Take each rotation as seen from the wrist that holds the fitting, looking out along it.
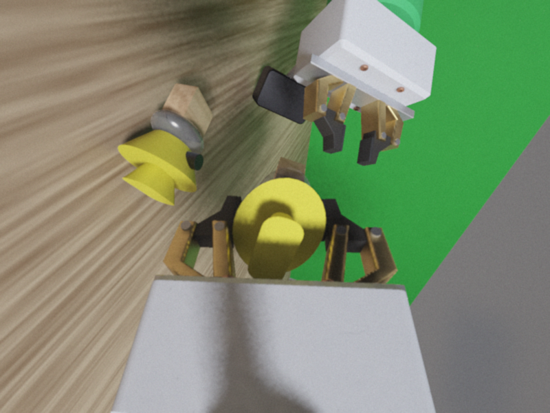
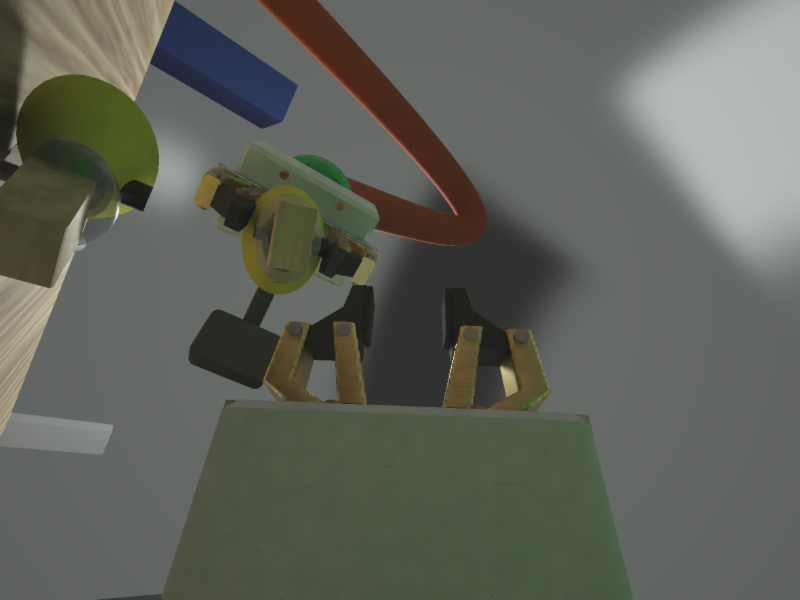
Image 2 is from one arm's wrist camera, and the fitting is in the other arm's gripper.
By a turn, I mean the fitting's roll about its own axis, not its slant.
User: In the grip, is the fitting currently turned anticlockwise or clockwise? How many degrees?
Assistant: Clockwise, 16°
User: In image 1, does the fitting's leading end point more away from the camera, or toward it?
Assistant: Away
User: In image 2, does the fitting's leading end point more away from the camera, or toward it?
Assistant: Toward
